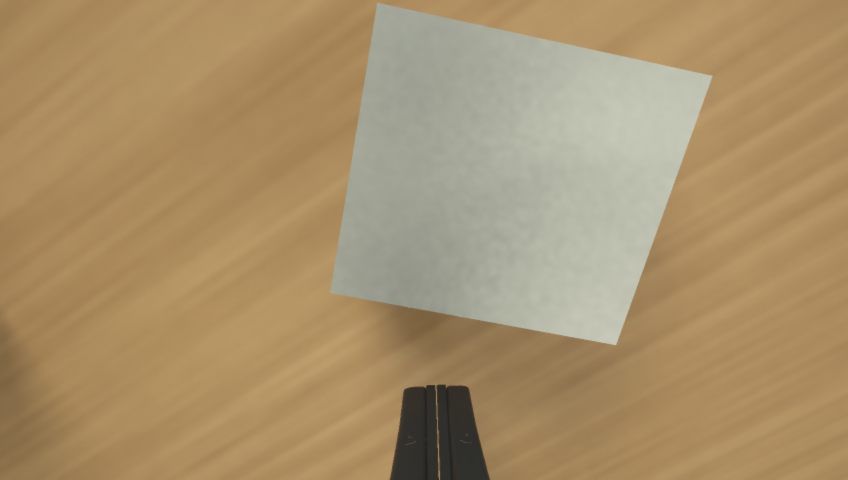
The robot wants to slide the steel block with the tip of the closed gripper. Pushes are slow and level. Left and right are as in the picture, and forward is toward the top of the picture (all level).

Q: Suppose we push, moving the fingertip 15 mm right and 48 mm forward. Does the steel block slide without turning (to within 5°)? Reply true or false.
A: false
